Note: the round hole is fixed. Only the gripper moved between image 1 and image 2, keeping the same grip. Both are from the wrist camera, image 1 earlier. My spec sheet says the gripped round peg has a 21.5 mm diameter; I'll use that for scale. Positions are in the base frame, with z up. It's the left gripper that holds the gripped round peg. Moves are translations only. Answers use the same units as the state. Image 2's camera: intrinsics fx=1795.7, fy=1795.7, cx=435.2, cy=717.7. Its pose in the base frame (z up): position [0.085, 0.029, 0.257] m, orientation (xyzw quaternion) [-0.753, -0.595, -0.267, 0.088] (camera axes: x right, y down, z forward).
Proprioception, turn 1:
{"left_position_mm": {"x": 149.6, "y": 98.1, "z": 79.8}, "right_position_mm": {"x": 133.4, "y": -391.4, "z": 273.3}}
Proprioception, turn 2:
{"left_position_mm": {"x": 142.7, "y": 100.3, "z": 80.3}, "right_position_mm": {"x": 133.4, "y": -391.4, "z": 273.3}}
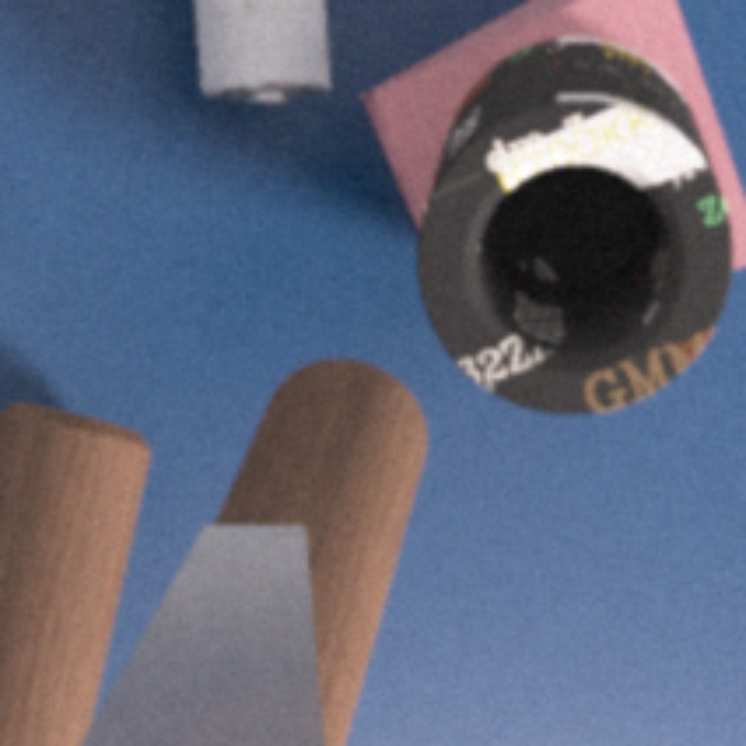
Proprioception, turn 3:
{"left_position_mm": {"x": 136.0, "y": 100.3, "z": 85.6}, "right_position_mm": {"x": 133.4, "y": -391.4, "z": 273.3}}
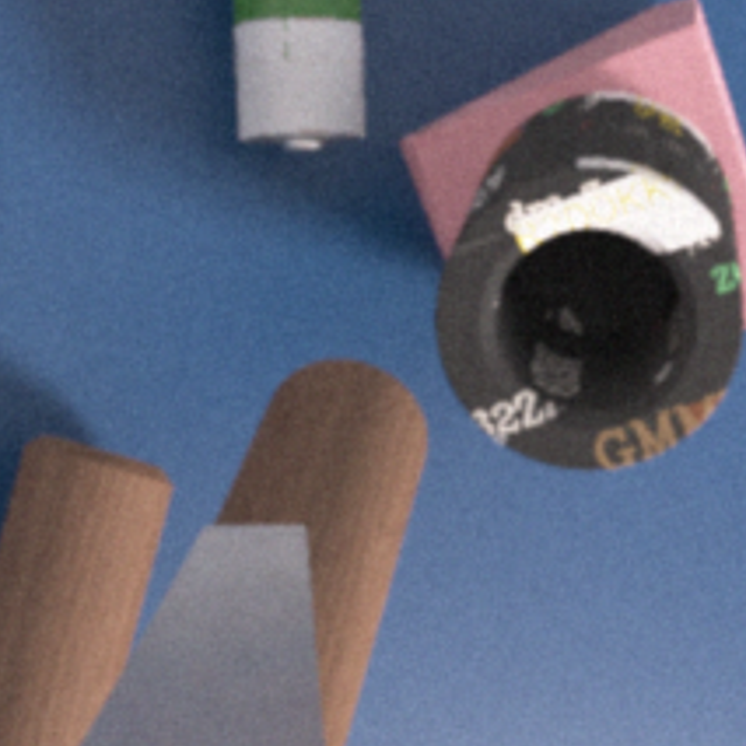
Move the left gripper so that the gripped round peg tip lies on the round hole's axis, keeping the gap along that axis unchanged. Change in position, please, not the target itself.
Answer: {"x": -5.8, "y": 24.0, "z": 21.0}

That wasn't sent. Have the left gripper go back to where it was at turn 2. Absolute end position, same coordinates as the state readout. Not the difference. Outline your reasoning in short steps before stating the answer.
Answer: Now at {"x": 136.0, "y": 100.3, "z": 85.6}
Move by {"x": 6.7, "y": 0.0, "z": -5.3}
x: 136.0 + 6.7 = 142.7
y: 100.3 + 0.0 = 100.3
z: 85.6 - 5.3 = 80.3
=> {"x": 142.7, "y": 100.3, "z": 80.3}
